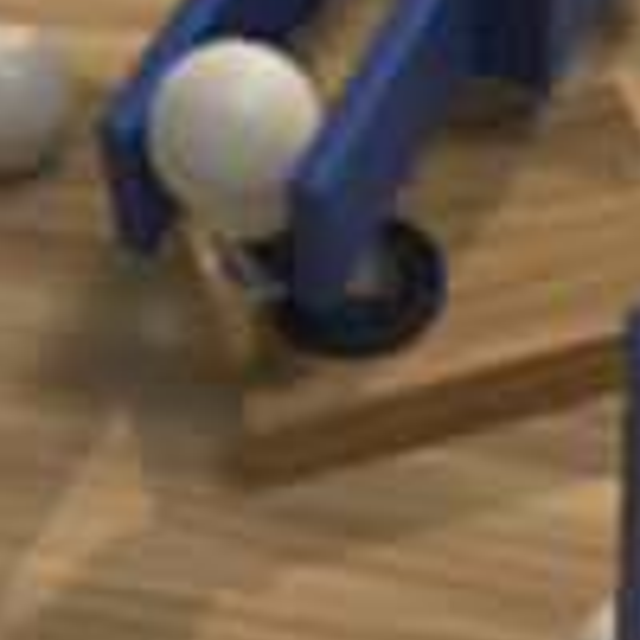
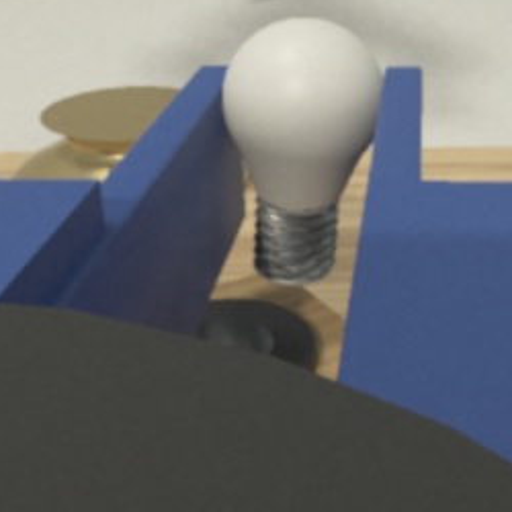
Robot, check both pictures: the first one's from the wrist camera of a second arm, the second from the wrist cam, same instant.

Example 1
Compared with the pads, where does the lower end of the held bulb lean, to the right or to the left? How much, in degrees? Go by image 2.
left, 6°
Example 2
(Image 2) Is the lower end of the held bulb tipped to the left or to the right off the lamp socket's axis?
left
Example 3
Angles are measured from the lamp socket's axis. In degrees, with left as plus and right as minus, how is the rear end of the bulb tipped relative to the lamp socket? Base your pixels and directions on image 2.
-3°
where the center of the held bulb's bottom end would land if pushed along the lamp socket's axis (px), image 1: (273,303)
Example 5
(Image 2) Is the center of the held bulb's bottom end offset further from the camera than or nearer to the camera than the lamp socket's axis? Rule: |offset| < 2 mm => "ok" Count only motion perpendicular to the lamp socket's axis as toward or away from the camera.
further
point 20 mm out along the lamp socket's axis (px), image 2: (219,212)
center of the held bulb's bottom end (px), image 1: (267,266)
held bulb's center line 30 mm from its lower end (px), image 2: (307,67)
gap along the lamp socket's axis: 7.8 mm
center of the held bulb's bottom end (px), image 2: (293,267)
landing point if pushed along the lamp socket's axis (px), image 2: (293,314)
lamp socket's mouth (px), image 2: (223,345)
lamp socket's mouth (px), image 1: (354,275)
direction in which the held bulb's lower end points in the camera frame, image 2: [-0.11, 0.94, 0.31]
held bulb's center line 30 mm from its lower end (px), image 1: (228,104)
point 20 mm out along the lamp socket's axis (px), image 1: (342,176)
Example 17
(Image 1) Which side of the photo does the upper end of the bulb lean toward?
The left.
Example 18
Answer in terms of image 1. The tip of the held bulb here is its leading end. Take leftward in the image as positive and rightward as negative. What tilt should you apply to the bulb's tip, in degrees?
3°
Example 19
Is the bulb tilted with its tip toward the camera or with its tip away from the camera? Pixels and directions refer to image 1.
It's tilted 2° with its tip toward the camera.
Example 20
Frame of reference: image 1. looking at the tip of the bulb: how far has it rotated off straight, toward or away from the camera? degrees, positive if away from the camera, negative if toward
-2°
